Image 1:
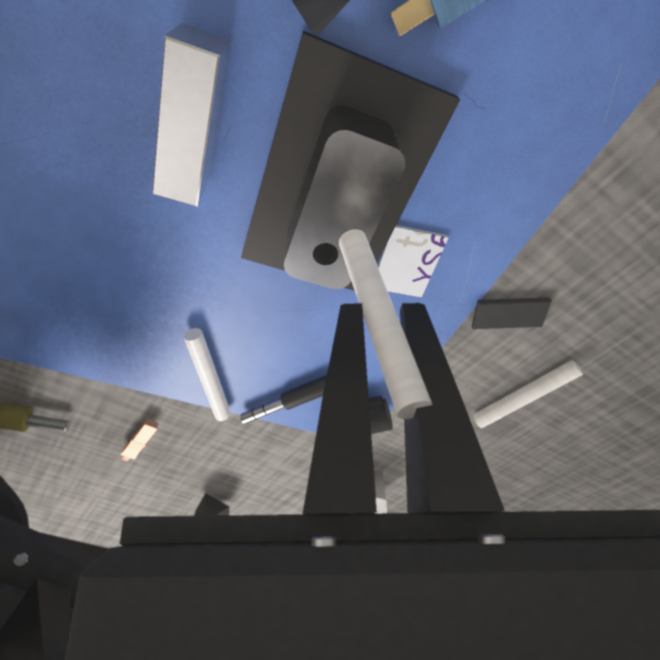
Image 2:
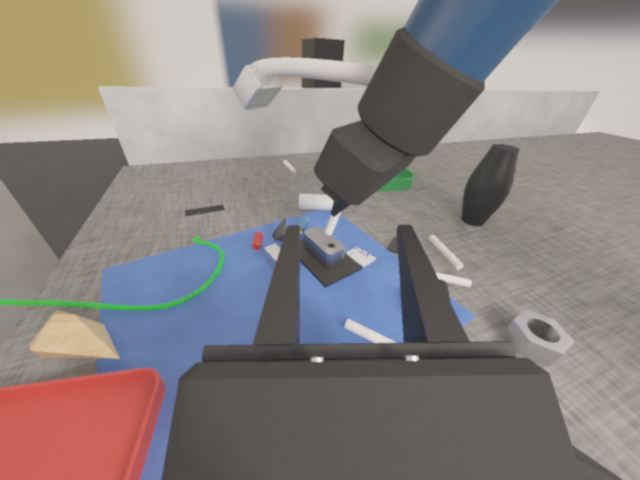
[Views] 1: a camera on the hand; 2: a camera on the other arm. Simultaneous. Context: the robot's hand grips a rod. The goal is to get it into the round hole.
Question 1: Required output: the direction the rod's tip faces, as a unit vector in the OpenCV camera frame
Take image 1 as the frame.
[-0.22, -0.79, 0.58]
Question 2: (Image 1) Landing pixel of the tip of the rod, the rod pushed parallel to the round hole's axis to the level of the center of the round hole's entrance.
(351, 227)
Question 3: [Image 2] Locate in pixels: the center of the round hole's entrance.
(331, 245)
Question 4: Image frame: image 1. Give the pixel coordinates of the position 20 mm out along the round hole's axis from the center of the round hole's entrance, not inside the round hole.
(326, 287)
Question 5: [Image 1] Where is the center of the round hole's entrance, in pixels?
(325, 254)
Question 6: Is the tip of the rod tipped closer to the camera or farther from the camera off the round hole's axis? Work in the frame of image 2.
closer
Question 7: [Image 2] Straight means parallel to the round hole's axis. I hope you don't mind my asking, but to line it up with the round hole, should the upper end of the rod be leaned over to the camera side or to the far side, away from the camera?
Camera side
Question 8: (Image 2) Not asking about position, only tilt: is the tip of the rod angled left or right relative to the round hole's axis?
left
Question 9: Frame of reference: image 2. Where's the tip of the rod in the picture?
(328, 232)
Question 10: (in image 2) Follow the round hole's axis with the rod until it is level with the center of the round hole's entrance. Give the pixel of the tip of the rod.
(327, 238)
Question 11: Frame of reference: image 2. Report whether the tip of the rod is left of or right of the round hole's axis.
left
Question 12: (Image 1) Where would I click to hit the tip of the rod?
(352, 240)
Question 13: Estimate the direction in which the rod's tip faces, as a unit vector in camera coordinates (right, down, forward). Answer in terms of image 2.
[-0.32, 0.80, 0.51]
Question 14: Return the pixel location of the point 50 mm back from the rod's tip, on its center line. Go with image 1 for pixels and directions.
(399, 368)
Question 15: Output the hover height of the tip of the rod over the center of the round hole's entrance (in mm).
8.7 mm
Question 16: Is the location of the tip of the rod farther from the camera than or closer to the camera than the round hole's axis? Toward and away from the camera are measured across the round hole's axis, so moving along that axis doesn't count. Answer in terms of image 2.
farther
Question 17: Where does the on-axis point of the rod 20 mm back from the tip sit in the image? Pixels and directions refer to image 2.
(334, 218)
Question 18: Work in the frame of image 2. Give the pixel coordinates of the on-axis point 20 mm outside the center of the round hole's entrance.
(332, 231)
